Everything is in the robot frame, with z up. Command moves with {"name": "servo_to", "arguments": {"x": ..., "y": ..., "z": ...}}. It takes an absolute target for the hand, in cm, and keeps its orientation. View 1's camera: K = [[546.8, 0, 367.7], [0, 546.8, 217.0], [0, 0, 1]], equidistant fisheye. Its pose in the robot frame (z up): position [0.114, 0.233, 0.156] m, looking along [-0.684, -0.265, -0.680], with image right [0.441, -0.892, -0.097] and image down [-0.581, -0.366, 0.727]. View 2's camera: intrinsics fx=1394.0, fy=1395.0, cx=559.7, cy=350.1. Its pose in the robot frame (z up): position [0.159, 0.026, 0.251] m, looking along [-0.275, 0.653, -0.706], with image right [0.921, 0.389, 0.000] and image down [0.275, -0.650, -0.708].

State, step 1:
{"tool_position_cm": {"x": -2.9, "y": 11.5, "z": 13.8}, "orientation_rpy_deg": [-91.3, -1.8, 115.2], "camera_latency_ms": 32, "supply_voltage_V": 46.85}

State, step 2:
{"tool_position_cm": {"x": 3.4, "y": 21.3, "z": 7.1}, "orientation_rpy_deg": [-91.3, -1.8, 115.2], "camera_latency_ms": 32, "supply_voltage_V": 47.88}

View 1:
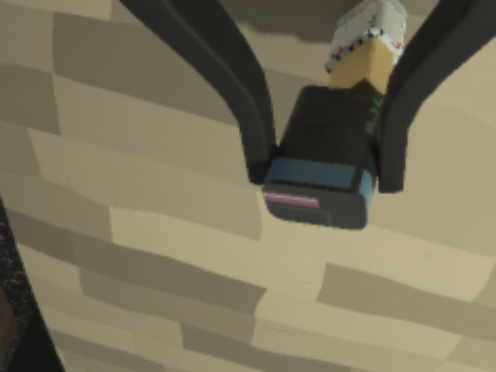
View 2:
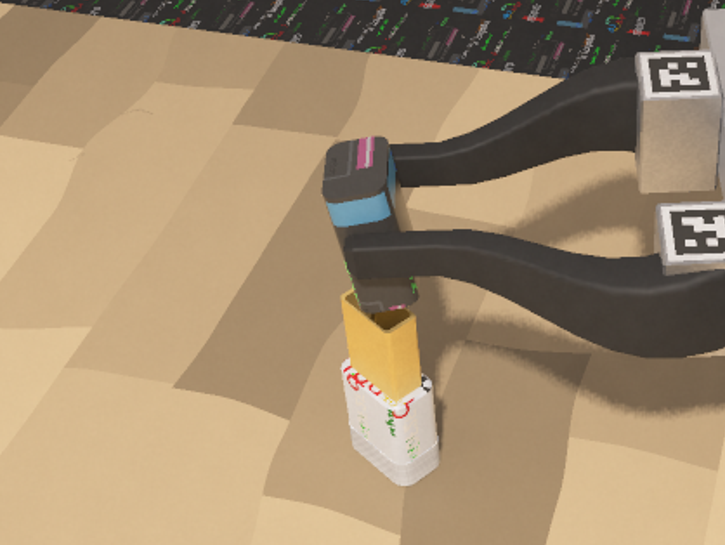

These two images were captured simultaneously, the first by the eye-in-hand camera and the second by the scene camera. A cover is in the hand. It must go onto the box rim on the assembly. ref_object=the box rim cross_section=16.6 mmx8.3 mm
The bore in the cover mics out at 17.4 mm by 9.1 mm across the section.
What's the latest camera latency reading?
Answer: 32 ms
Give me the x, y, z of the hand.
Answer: {"x": 3.4, "y": 21.3, "z": 7.1}
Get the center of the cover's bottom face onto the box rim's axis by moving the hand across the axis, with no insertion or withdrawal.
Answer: {"name": "servo_to", "arguments": {"x": 3.2, "y": 21.0, "z": 7.1}}
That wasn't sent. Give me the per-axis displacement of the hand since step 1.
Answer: {"x": 6.3, "y": 9.8, "z": -6.7}
